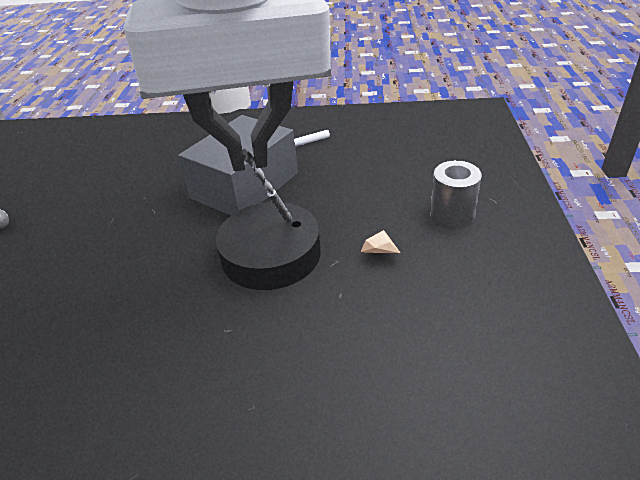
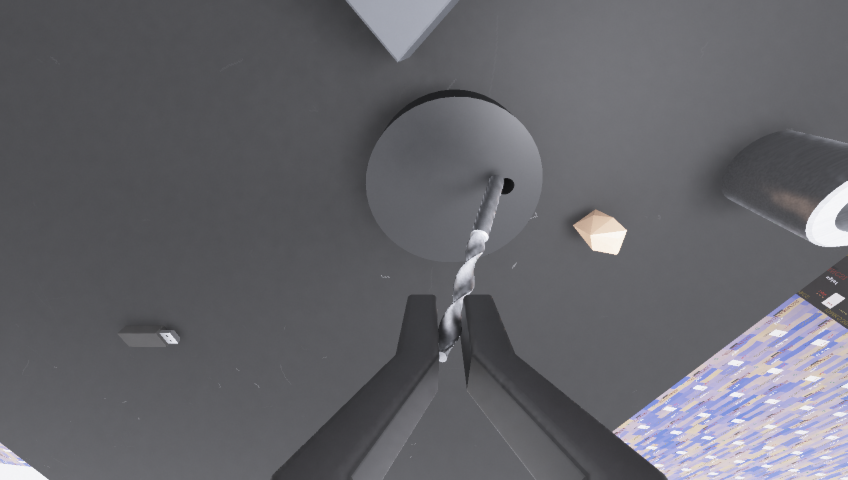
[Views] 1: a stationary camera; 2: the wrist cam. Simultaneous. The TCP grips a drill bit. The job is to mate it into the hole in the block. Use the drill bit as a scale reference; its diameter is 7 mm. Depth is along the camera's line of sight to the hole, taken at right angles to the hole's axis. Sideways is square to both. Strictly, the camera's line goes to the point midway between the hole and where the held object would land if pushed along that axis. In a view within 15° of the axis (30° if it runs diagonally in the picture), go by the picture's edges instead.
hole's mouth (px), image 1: (296, 224)
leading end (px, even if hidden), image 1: (289, 220)
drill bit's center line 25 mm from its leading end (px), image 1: (278, 203)
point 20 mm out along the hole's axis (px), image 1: (293, 205)
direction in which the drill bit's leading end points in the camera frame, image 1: [0.31, 0.52, 0.80]
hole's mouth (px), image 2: (505, 186)
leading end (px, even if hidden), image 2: (496, 180)
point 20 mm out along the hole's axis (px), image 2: (514, 204)
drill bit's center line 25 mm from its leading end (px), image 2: (486, 213)
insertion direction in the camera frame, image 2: [0.03, -0.56, 0.83]
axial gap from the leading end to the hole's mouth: 2.8 mm
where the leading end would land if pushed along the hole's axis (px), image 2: (495, 178)
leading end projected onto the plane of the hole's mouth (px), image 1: (289, 222)
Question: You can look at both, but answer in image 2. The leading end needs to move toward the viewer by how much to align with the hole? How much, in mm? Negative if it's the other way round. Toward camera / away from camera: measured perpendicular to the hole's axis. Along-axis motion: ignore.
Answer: -6.1
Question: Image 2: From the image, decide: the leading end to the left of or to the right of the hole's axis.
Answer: left
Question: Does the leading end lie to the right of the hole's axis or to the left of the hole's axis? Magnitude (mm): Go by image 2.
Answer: 2.4 mm left
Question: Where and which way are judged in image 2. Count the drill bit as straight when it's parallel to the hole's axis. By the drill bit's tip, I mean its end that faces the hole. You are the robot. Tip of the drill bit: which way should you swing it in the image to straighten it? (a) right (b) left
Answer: b
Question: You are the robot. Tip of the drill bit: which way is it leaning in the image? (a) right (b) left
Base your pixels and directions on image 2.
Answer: a
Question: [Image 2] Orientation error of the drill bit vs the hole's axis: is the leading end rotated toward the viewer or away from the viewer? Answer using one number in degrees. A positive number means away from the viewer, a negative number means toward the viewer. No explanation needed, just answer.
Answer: -2
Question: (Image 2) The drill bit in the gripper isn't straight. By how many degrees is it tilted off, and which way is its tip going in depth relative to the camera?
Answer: 2°, tip toward the camera
